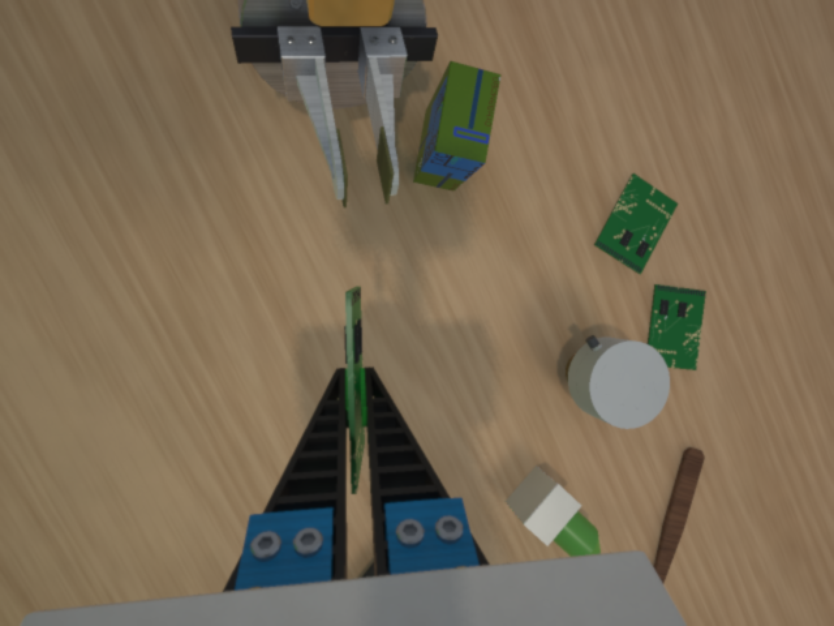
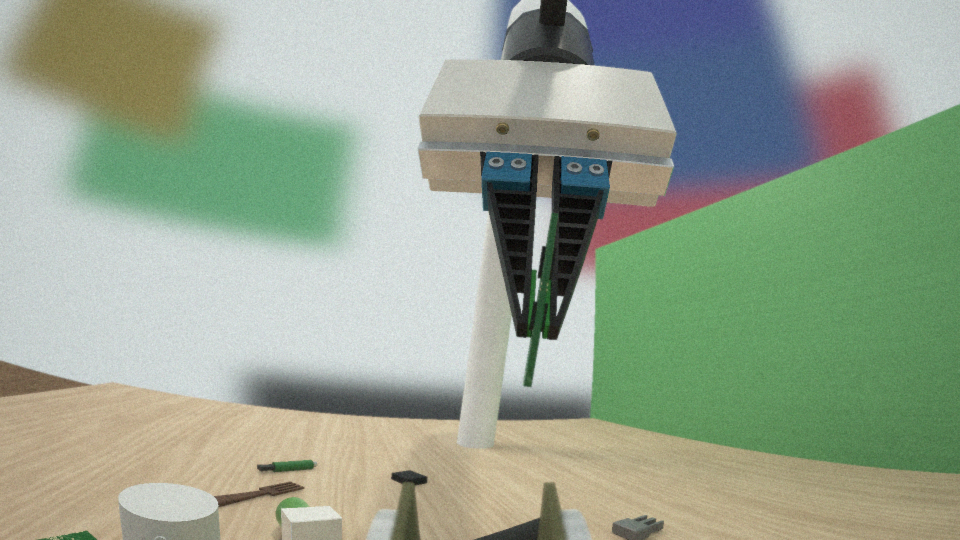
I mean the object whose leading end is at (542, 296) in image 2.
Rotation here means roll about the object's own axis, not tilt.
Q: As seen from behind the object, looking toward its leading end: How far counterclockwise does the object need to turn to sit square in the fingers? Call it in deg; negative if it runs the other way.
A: -4.7
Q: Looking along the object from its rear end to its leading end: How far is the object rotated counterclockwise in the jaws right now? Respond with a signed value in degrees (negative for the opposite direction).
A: 4.7
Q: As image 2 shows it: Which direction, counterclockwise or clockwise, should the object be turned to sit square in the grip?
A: Counterclockwise
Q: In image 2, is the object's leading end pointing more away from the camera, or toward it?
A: Toward
